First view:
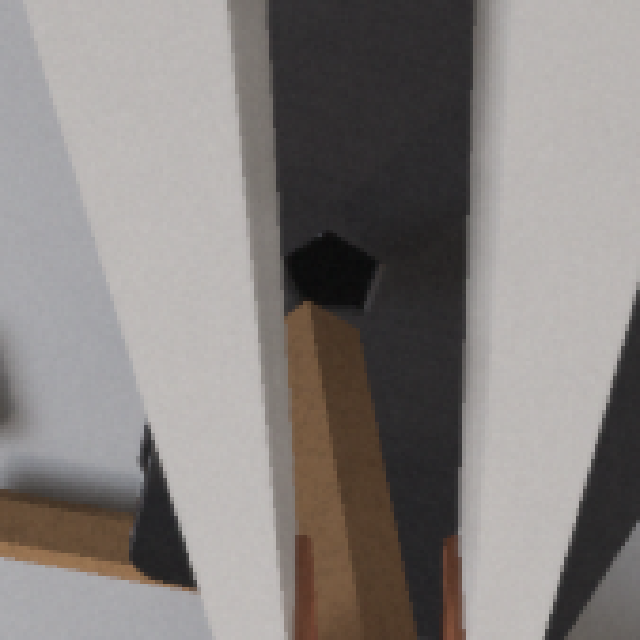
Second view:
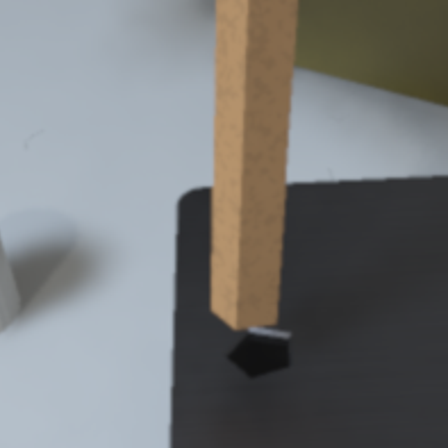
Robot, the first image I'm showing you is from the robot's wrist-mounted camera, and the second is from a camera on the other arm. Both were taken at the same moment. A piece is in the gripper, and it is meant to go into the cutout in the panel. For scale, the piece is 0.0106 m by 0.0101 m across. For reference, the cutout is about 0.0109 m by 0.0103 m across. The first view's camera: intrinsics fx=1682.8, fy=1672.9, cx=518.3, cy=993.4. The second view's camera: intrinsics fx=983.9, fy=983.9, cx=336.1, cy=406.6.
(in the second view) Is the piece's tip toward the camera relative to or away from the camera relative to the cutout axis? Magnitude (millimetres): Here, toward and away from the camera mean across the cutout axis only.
Toward, 1.0 mm
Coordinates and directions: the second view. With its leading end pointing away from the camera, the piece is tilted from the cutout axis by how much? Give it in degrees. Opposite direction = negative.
-9
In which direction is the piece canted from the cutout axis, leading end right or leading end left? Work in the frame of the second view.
Left
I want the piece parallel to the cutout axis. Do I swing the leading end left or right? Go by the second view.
Right
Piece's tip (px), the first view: (311, 345)
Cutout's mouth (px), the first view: (332, 277)
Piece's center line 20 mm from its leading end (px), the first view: (330, 462)
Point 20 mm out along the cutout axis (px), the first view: (325, 407)
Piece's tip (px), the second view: (247, 311)
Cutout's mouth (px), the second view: (261, 351)
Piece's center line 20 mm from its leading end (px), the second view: (252, 194)
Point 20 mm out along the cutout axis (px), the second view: (254, 257)
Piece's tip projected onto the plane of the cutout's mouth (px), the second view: (250, 356)
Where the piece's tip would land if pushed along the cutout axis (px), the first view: (314, 280)
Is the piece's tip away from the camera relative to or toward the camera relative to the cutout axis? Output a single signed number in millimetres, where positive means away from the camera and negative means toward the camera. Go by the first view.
+0.7
